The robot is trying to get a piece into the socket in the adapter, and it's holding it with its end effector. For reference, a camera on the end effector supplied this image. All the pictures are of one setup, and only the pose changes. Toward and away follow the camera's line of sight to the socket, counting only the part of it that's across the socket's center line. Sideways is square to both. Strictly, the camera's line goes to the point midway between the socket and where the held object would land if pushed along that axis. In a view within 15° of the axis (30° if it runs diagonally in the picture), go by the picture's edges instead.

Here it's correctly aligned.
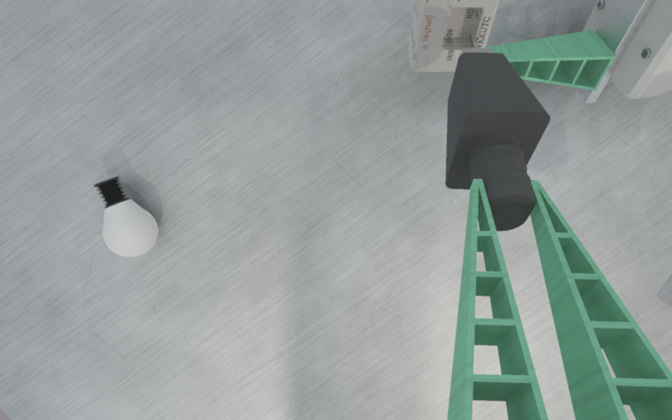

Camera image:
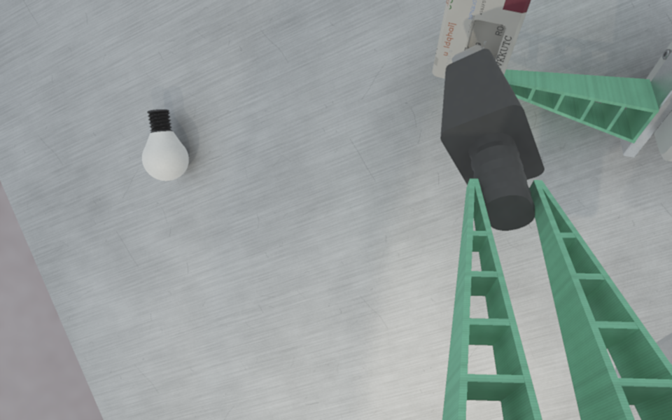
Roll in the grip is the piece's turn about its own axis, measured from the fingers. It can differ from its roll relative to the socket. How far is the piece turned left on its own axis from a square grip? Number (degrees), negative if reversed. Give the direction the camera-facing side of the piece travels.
31
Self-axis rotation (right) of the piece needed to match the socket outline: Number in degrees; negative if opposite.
31
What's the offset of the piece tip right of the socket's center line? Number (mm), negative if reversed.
-1.8
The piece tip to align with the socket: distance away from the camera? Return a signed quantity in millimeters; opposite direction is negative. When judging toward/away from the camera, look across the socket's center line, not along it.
3.7
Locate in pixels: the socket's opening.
(483, 44)
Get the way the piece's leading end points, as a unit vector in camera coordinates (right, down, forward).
[0.03, -0.81, 0.58]

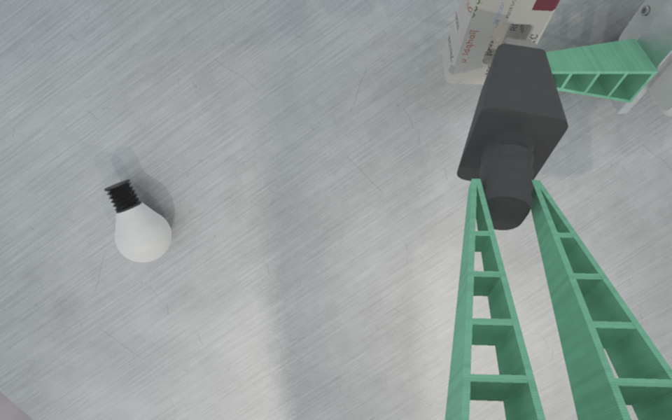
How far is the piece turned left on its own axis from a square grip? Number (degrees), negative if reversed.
0
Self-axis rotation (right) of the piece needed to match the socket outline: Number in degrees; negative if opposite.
2
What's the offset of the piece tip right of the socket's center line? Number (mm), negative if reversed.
1.5
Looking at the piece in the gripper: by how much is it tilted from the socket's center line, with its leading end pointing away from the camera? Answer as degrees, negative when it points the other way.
7
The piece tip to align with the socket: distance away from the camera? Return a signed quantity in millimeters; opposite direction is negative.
2.5
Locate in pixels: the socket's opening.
(506, 46)
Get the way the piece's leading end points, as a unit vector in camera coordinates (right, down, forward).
[0.25, -0.83, 0.50]

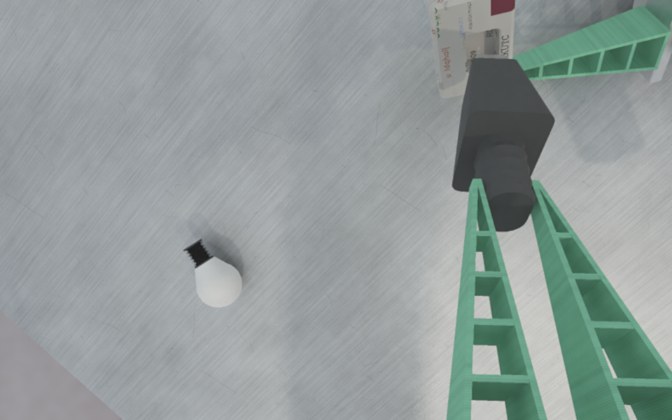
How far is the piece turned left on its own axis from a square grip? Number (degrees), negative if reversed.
2
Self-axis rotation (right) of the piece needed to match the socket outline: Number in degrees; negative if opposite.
-13
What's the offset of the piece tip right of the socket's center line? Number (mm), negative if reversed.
-0.5
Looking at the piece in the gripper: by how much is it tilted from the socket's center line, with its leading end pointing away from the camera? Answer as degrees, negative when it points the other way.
6
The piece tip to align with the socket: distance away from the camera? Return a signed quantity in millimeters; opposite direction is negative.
2.0
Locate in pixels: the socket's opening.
(482, 53)
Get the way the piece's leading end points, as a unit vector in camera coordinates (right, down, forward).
[0.13, -0.78, 0.62]

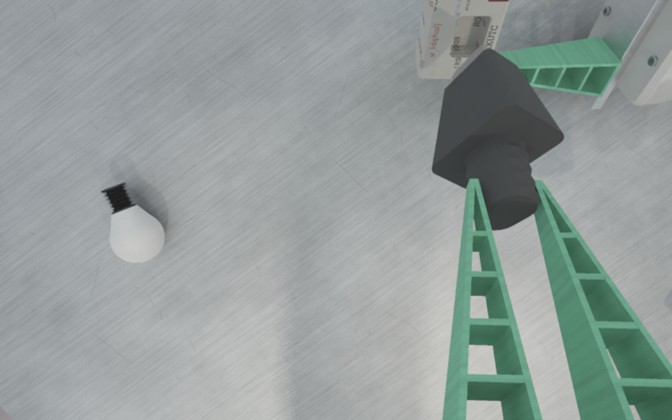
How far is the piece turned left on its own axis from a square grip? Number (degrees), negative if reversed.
-31
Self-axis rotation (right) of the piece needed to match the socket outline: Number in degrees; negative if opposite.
-31
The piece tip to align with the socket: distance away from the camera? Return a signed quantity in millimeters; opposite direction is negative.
2.8
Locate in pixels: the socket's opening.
(470, 38)
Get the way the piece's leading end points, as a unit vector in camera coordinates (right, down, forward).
[0.07, -0.81, 0.58]

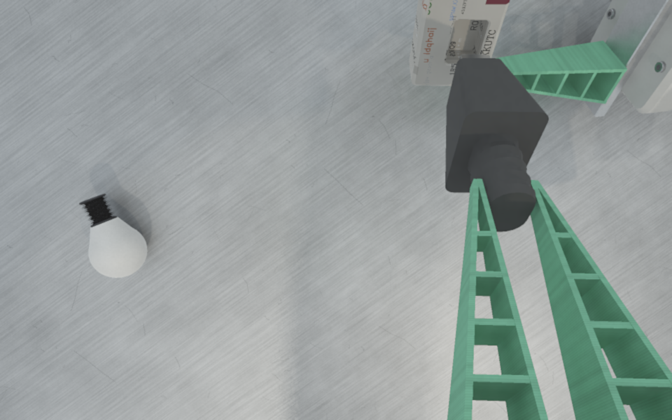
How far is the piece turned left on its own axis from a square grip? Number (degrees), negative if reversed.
0
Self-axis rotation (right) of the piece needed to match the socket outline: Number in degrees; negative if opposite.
0
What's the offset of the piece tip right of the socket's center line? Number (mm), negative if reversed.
-1.7
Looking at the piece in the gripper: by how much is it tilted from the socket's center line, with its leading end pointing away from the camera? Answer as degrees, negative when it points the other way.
3
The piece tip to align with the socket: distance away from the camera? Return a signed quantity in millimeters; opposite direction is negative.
-6.1
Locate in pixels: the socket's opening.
(466, 43)
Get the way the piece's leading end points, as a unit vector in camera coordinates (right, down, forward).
[0.03, -0.78, 0.62]

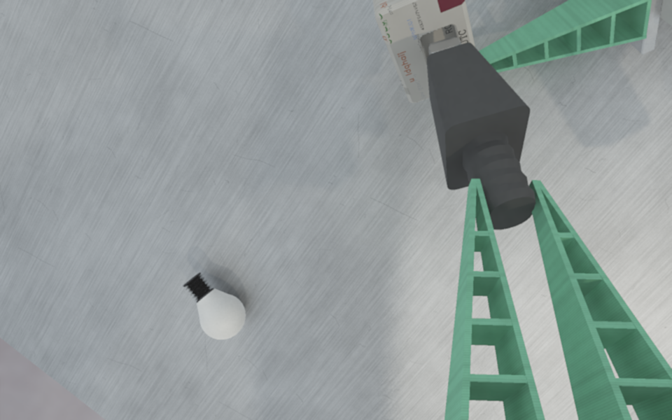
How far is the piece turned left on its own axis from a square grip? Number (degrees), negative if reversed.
13
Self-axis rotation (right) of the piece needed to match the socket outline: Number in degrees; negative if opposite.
-10
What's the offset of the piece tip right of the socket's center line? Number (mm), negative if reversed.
-0.5
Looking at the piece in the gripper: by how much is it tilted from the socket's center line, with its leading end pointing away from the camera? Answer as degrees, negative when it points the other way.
-6
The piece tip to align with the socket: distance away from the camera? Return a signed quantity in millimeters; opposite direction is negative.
1.7
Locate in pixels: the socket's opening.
(442, 51)
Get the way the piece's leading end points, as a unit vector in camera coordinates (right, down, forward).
[-0.16, -0.84, 0.52]

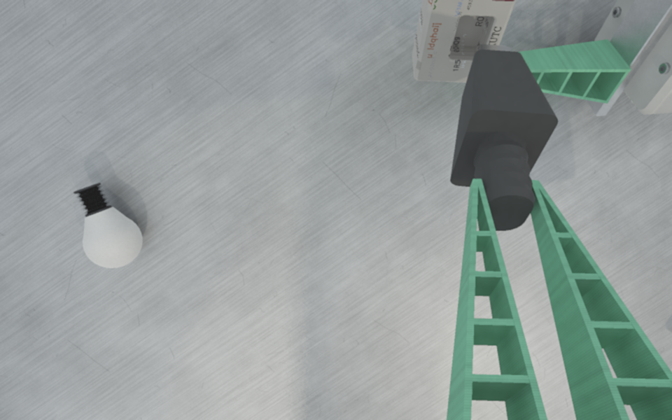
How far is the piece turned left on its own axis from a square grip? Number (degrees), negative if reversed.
0
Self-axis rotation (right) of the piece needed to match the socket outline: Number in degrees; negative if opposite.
1
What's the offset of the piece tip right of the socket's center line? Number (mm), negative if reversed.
4.5
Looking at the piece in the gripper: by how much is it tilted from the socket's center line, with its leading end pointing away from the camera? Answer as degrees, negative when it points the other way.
2
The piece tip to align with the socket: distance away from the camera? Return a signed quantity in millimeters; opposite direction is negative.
-6.3
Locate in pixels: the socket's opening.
(471, 40)
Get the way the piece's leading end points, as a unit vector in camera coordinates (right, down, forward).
[0.12, -0.82, 0.56]
